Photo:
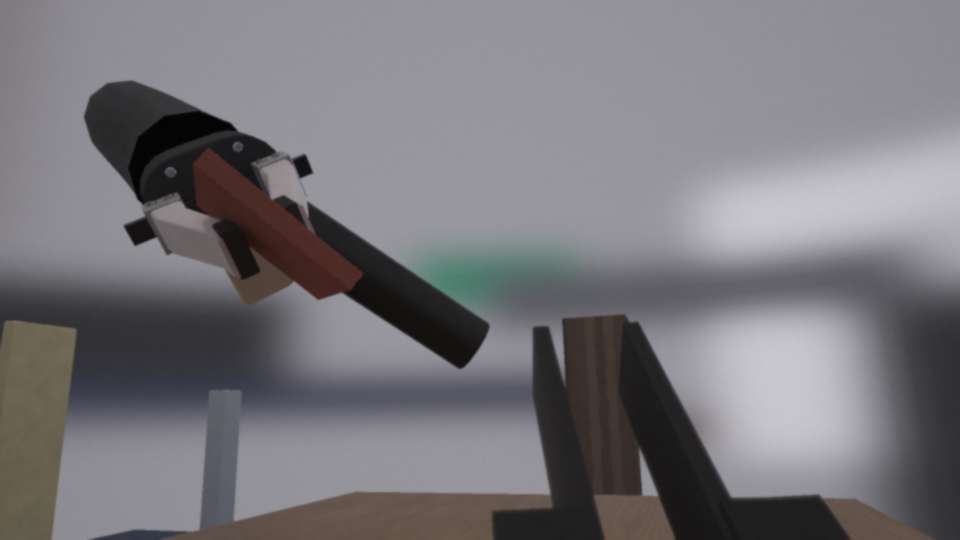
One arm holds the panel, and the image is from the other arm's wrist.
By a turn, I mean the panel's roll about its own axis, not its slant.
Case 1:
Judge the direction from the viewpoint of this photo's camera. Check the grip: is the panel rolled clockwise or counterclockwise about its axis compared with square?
Counterclockwise
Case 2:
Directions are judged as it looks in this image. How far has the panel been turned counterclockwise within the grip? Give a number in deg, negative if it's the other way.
+25.0
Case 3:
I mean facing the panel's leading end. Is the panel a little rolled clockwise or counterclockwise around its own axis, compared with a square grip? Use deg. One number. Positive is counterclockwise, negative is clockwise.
+25.0
